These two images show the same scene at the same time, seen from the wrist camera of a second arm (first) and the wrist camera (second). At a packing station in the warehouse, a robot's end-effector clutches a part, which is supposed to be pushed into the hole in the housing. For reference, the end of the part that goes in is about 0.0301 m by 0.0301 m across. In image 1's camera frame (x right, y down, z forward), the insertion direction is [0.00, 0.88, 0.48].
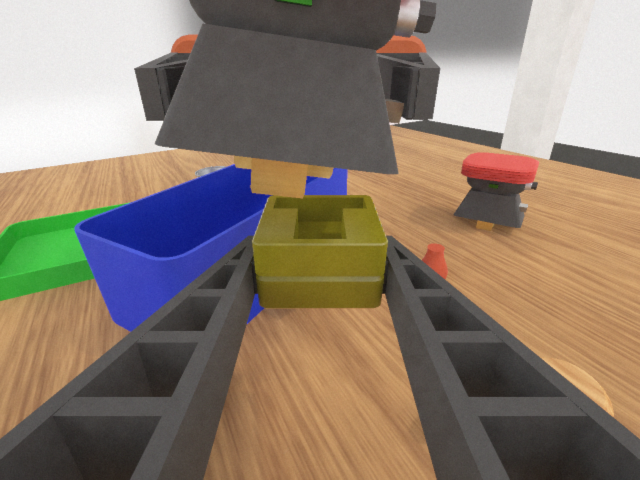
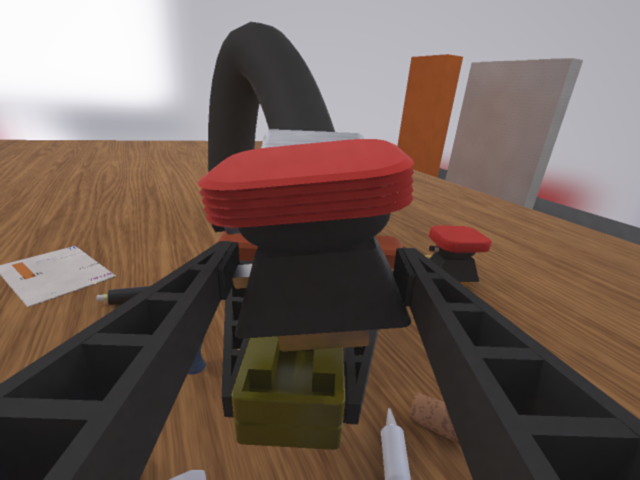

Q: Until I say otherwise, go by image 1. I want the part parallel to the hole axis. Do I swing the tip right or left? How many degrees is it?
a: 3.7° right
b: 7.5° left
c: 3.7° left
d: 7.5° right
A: d
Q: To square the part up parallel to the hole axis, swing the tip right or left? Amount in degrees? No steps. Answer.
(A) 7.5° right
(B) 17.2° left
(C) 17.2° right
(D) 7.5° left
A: A
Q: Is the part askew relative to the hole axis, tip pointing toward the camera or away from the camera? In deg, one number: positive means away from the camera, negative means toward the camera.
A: -1.3
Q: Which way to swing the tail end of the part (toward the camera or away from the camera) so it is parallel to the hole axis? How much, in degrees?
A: Toward, 1.3°
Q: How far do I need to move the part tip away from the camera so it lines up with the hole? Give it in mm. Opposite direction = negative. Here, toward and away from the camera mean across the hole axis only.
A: 5.0
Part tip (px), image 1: [281, 179]
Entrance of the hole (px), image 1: [320, 215]
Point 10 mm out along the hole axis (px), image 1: [320, 186]
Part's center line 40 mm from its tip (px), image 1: [295, 15]
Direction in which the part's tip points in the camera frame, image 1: [-0.13, 0.89, 0.45]
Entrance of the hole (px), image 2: [293, 359]
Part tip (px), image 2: [324, 321]
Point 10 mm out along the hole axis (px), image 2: [293, 338]
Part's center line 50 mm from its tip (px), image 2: [310, 195]
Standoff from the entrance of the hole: 14.1 mm
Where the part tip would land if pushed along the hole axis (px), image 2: [323, 350]
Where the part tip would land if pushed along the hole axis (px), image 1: [284, 223]
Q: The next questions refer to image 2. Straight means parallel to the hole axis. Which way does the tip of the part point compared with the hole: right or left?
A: Right
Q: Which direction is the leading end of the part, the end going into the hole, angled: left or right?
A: right
